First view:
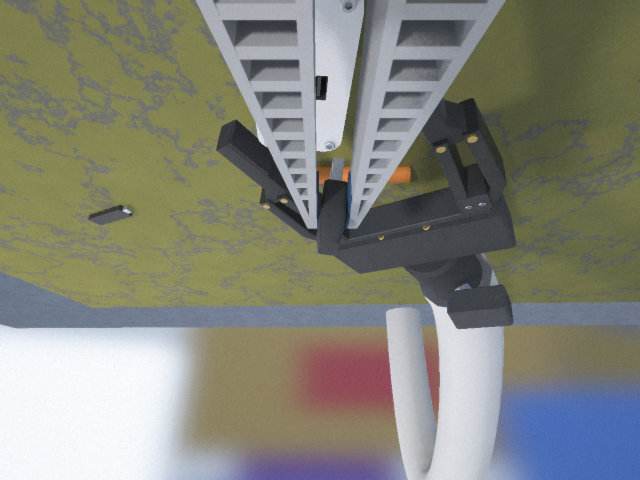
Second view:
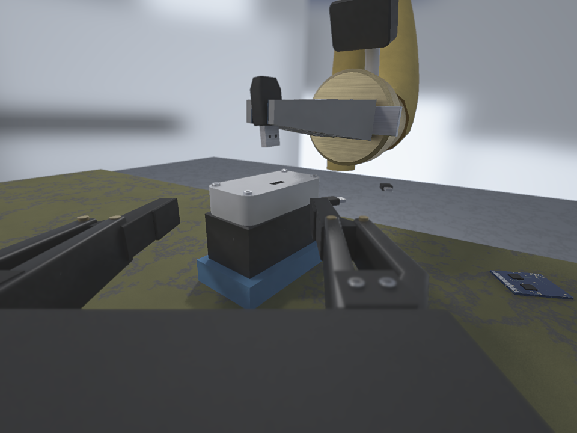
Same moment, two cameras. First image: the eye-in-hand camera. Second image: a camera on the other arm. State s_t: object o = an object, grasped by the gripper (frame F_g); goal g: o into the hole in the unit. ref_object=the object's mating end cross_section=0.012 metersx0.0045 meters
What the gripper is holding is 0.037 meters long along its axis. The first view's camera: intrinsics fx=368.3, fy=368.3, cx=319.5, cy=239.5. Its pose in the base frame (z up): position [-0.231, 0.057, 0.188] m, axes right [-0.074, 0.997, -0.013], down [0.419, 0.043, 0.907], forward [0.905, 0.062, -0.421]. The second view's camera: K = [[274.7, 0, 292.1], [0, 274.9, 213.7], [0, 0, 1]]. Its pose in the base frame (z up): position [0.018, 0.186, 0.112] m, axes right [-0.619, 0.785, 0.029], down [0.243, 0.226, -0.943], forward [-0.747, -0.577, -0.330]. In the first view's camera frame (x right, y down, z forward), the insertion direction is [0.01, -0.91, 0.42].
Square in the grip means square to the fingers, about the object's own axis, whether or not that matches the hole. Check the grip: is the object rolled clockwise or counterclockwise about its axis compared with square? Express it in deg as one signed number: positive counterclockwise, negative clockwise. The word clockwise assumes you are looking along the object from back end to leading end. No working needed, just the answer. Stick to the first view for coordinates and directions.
-4

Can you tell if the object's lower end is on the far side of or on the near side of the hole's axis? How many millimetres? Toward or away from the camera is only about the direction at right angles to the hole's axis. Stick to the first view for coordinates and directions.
16.7 mm to the far side

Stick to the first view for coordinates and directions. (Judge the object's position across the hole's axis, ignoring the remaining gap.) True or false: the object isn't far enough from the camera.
False

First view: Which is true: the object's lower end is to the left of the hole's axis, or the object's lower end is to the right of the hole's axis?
Right

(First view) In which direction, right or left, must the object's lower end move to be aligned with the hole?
Left

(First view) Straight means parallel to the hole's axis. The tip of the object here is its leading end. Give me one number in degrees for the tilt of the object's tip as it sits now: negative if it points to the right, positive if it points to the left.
-6°

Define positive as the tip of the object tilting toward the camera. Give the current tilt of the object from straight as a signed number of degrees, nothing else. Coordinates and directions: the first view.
2

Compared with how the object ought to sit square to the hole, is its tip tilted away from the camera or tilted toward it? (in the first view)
Toward it
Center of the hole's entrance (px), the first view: (321, 88)
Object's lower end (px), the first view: (337, 166)
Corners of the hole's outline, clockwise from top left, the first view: (315, 75), (328, 76), (325, 100), (314, 99)
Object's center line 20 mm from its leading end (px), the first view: (332, 208)
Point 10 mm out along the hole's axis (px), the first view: (320, 107)
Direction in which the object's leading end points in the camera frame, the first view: [0.11, -0.92, 0.39]
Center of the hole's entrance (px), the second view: (277, 182)
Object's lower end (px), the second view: (271, 146)
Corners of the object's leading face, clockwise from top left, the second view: (261, 147), (274, 145), (280, 145), (266, 147)
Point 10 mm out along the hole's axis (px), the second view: (277, 168)
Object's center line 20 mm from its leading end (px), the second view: (267, 110)
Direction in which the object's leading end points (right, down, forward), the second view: [0.07, 0.95, 0.31]
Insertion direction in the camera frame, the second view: [-0.03, 0.94, 0.33]
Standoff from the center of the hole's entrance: 26.1 mm
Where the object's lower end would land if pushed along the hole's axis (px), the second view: (270, 188)
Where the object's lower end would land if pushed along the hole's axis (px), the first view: (336, 118)
